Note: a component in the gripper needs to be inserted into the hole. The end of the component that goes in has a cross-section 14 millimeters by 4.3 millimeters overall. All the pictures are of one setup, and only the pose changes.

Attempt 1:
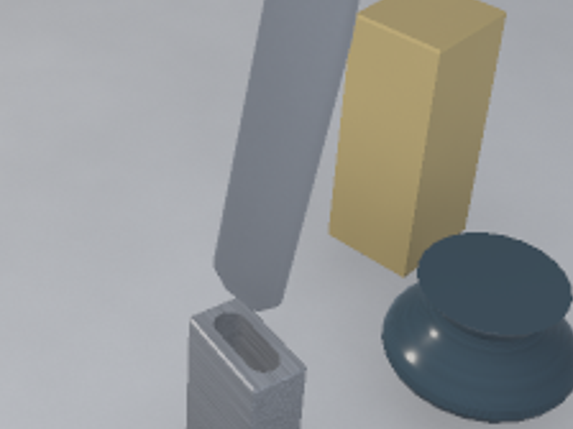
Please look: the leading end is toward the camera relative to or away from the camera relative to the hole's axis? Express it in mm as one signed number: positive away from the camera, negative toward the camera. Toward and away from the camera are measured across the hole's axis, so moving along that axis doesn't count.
5

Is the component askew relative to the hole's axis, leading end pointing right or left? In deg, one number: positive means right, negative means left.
-6

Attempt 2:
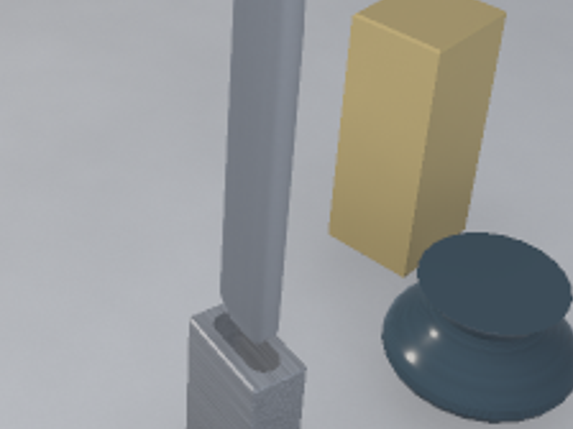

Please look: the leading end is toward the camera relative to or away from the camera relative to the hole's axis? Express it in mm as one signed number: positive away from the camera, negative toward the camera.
0

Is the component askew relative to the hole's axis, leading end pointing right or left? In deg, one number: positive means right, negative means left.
0

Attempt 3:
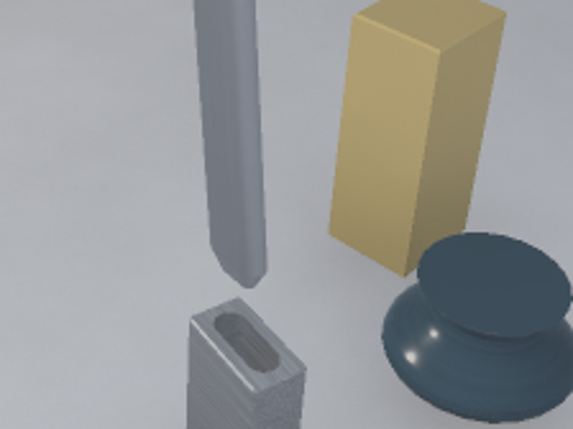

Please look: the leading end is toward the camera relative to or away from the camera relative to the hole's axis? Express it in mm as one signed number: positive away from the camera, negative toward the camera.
7

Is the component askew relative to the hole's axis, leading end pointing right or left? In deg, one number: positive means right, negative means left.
6

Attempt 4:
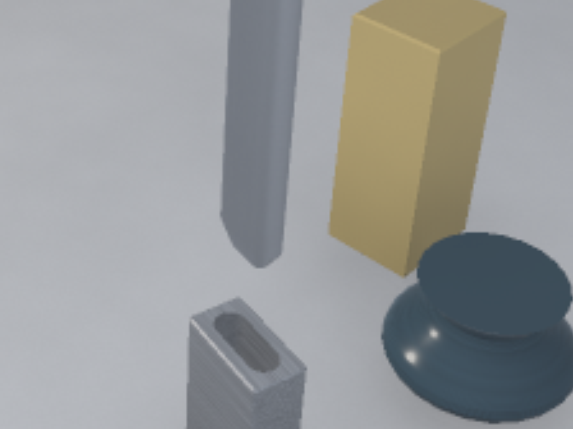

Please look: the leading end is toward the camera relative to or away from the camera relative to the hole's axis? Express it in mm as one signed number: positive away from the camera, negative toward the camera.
0

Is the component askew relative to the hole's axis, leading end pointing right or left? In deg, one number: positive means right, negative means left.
0

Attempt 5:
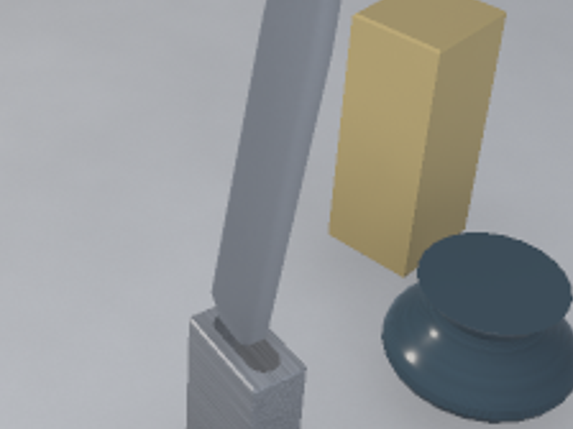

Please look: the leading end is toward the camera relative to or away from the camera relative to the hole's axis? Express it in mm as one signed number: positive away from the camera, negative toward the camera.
2

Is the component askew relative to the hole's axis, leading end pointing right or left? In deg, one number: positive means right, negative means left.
-6

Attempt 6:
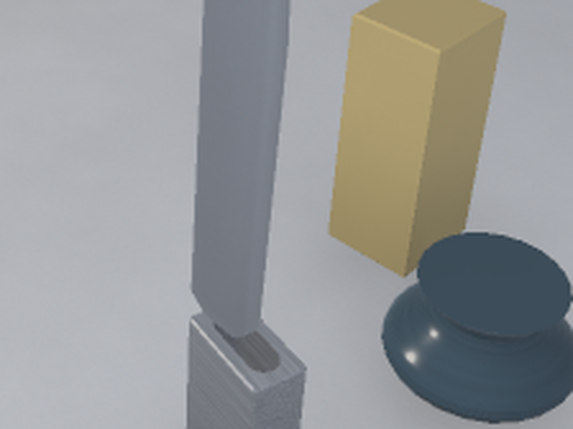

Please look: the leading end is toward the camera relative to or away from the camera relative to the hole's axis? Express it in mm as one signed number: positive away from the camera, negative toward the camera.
-3

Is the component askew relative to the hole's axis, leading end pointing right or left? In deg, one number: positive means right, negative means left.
-1

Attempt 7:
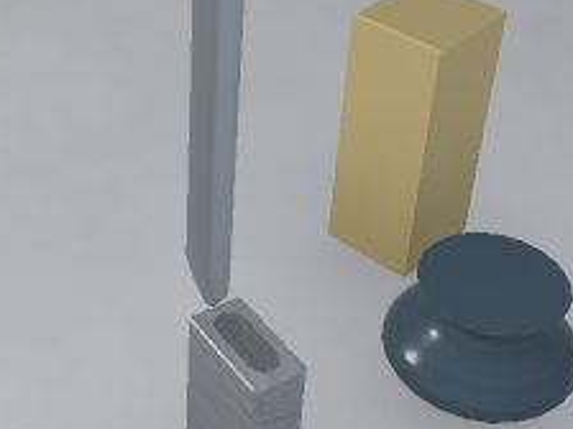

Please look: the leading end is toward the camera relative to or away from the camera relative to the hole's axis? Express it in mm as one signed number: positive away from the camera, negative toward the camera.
9

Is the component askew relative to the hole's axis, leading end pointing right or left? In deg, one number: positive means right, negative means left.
0

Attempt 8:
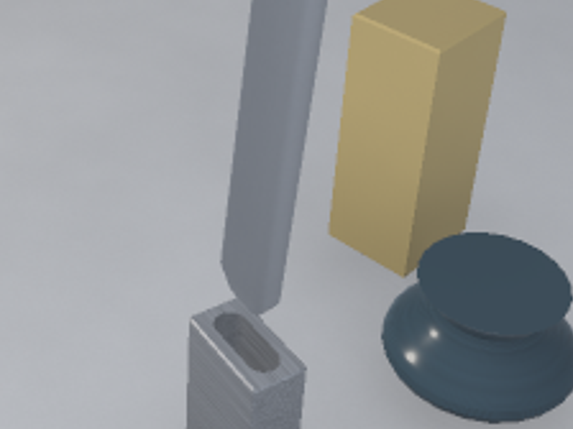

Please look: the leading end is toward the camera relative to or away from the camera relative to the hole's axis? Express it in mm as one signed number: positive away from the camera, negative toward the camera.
0

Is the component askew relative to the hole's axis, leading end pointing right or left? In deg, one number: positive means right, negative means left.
-3
